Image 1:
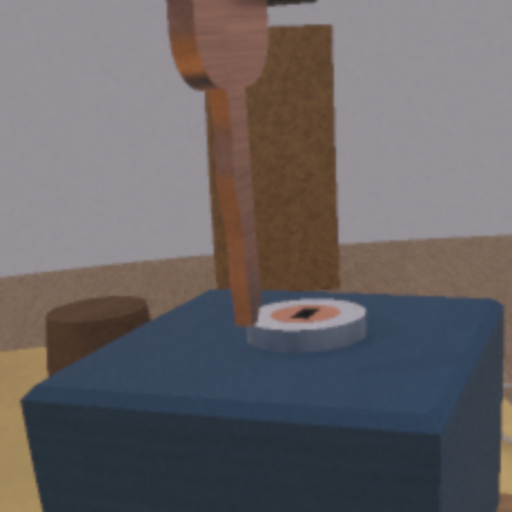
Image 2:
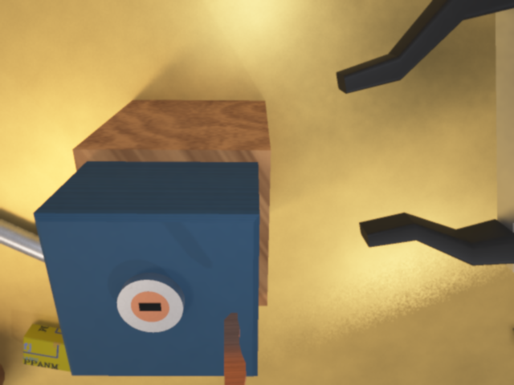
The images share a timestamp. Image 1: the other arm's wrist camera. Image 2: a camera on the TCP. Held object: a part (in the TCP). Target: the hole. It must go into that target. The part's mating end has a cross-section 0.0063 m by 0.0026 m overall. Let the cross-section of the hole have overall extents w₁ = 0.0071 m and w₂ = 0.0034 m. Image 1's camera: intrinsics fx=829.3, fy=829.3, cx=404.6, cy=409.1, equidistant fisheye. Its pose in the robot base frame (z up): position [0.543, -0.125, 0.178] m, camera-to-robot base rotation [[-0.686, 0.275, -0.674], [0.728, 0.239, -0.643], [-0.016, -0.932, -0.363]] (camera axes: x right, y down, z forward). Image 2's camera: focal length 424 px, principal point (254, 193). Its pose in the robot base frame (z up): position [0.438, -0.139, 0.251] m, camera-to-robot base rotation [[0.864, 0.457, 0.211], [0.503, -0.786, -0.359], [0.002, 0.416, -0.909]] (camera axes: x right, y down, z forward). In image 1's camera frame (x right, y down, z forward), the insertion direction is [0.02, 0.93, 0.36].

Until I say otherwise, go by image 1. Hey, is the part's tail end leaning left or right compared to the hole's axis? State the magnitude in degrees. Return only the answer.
Left, 1.4°

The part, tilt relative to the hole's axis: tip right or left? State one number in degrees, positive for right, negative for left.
1.4

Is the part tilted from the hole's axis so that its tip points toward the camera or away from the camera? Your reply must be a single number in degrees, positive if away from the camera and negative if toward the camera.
3.6

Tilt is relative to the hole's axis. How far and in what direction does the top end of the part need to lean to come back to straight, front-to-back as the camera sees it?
3.6° away from the camera

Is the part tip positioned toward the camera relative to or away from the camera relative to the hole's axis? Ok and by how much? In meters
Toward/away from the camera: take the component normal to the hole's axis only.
Toward, 0.026 m

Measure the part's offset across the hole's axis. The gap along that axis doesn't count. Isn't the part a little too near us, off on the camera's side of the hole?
Yes
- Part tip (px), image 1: (246, 324)
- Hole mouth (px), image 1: (305, 313)
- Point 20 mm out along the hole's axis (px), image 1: (300, 199)
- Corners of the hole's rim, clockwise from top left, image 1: (289, 318), (303, 308), (321, 308), (307, 319)
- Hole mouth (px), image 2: (150, 306)
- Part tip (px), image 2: (234, 316)
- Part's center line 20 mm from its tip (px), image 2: (236, 367)
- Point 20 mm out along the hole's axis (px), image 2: (134, 354)
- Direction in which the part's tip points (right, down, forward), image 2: [-0.07, -0.41, 0.91]
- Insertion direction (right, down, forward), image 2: [0.00, -0.42, 0.91]
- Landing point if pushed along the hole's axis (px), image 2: (235, 304)
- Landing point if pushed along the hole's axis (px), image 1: (249, 361)
